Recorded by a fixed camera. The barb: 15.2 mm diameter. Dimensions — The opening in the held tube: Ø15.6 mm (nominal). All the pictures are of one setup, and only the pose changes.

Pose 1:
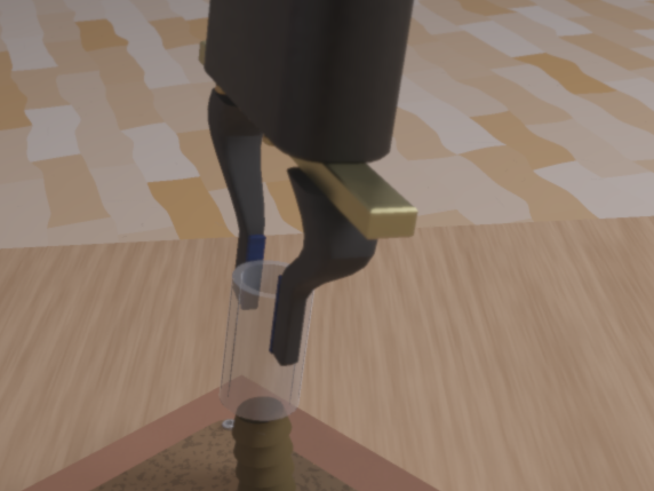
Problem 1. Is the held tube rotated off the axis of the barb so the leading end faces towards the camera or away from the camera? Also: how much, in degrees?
towards, 1°
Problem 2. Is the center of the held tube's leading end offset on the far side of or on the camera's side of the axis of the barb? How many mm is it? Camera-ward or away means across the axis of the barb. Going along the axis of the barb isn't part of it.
0.0 mm
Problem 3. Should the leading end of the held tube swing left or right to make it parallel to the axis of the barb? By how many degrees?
right, 10°

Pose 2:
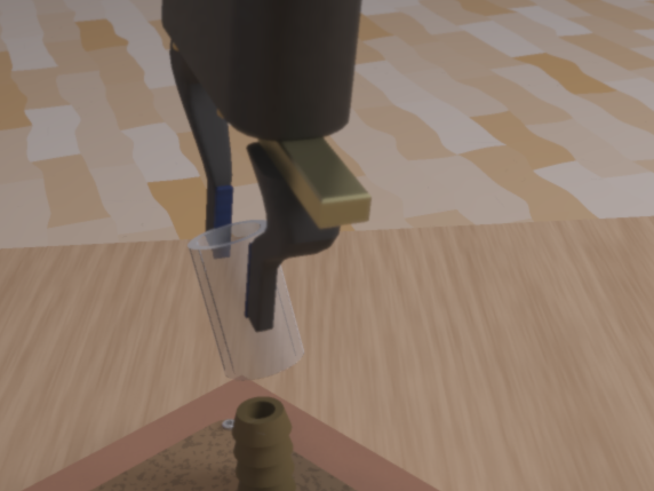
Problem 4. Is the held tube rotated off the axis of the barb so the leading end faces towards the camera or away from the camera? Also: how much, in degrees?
towards, 11°
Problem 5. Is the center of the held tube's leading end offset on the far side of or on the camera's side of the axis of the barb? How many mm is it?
camera's side, 2.4 mm
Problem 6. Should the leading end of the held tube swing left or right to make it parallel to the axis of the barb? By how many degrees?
left, 10°

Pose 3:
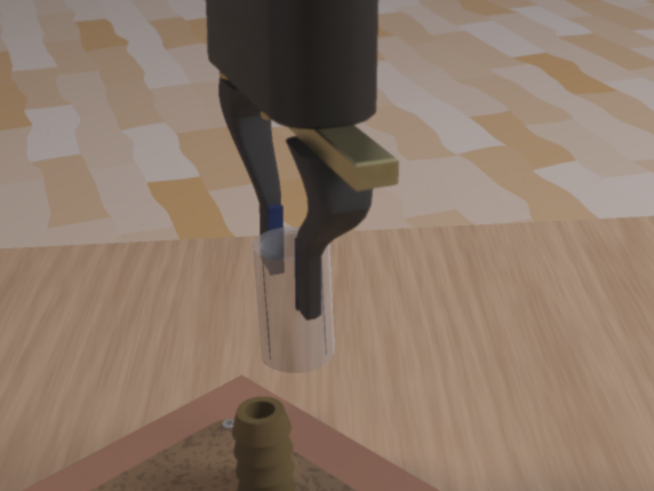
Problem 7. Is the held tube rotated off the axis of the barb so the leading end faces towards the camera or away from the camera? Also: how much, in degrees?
0°
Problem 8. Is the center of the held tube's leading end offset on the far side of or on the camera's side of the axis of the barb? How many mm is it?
far side, 24.6 mm
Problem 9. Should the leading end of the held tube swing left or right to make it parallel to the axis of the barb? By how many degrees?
0°

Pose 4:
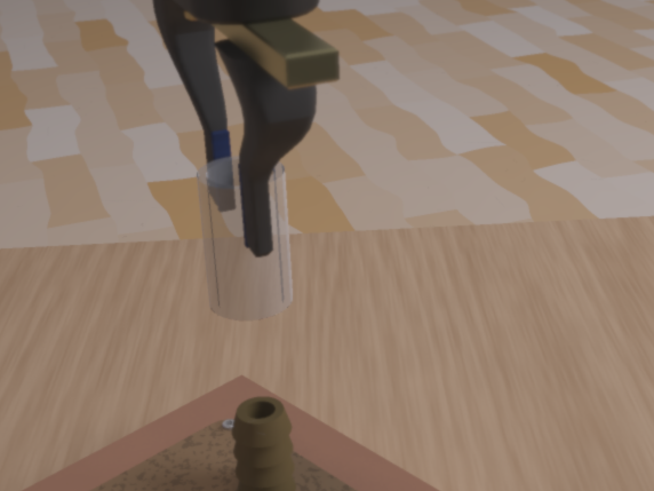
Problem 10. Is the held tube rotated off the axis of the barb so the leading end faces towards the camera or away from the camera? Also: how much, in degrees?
0°
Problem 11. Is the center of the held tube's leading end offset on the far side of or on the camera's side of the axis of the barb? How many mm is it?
0.0 mm
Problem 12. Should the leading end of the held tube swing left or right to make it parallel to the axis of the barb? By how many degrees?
0°

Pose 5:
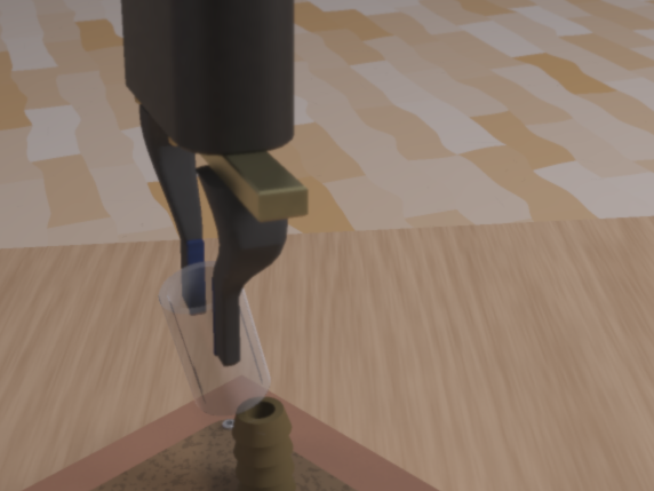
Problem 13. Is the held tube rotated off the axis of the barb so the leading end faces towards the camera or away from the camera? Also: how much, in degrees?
away, 9°
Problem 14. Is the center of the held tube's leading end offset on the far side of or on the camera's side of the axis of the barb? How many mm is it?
far side, 7.5 mm
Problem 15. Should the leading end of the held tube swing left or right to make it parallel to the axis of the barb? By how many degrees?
left, 10°

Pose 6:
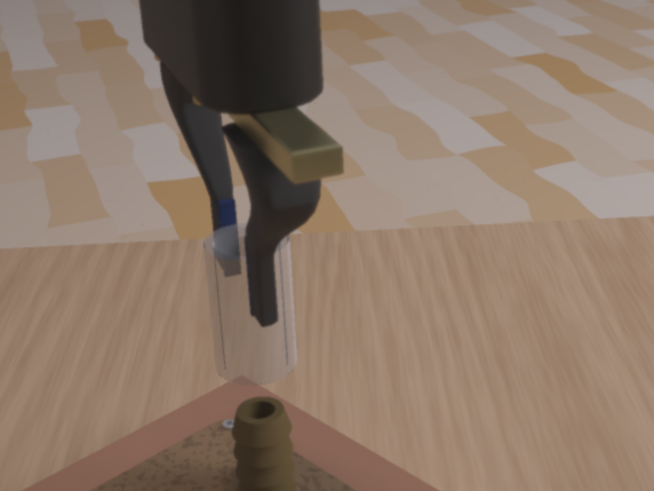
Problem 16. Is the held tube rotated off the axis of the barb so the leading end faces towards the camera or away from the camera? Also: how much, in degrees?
0°
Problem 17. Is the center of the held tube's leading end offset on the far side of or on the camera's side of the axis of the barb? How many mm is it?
camera's side, 0.1 mm
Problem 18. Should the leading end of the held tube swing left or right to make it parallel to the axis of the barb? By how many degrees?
0°

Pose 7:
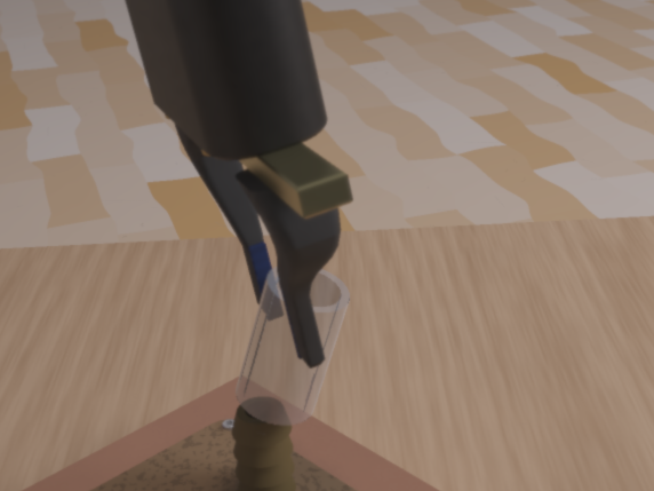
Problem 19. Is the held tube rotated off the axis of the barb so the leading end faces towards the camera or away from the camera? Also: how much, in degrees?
away, 5°
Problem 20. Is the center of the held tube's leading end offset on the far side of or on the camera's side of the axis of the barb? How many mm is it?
camera's side, 3.4 mm
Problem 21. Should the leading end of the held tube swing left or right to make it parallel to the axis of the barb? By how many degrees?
right, 17°

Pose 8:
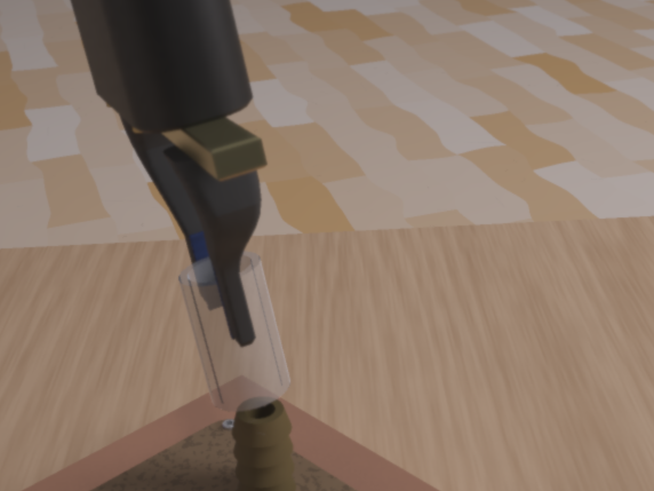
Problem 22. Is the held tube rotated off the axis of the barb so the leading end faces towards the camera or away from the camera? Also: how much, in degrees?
towards, 6°
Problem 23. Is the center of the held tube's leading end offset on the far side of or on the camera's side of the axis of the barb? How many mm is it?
camera's side, 0.4 mm
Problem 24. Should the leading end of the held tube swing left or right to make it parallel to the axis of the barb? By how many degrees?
left, 9°
